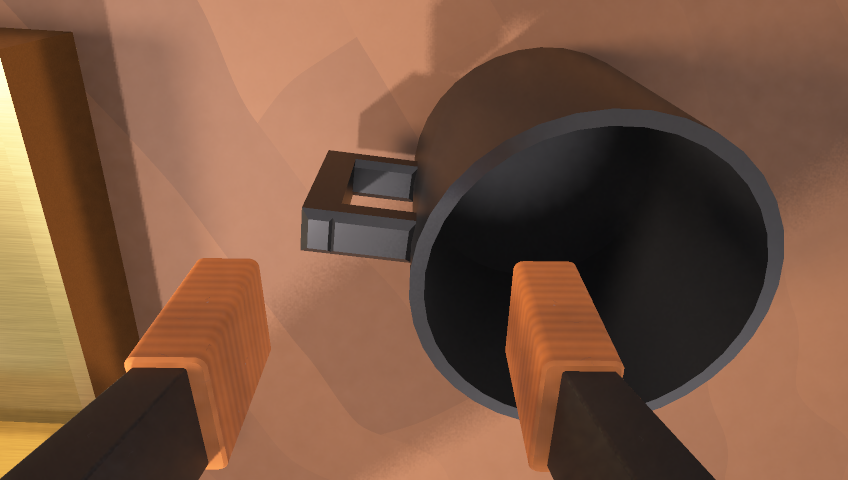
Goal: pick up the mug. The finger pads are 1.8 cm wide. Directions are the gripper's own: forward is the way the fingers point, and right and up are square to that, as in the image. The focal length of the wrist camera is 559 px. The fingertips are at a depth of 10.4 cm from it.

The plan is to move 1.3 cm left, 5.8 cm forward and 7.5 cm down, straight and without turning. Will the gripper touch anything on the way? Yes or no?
Yes

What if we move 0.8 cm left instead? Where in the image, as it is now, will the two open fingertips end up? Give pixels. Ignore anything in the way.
[221, 307] and [465, 309]

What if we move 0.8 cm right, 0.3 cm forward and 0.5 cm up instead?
[309, 273] and [550, 275]

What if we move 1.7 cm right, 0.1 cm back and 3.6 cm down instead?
[366, 451] and [576, 452]

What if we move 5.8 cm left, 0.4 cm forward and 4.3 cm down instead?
[35, 456] and [234, 457]

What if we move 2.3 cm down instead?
[279, 399] and [499, 401]

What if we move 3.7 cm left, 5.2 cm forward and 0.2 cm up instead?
[174, 186] and [344, 188]

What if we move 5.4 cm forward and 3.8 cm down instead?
[325, 308] and [474, 309]
